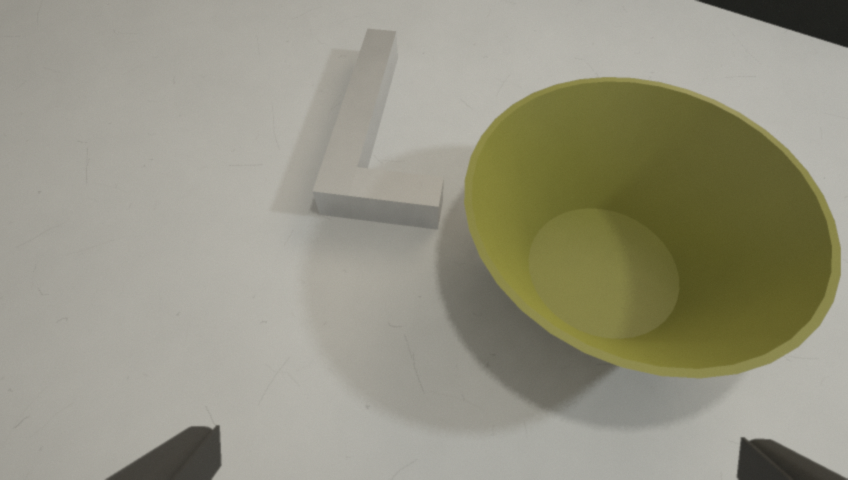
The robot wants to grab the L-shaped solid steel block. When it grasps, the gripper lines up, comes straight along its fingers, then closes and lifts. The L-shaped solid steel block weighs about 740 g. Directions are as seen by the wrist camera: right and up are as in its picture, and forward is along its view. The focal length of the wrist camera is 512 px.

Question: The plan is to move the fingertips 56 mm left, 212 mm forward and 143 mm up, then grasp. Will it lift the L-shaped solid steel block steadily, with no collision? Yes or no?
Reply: No

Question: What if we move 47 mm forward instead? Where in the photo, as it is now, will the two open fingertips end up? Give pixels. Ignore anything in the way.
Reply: (282, 383) and (641, 390)

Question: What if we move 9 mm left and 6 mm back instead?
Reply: (165, 456) and (711, 469)

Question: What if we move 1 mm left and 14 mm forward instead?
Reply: (240, 422) and (698, 432)

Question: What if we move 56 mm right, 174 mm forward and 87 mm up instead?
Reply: (448, 159) and (646, 162)

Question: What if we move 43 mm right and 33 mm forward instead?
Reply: (425, 397) and (823, 405)

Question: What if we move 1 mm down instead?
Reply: (221, 450) and (738, 462)

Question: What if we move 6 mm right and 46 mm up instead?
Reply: (248, 226) and (765, 234)
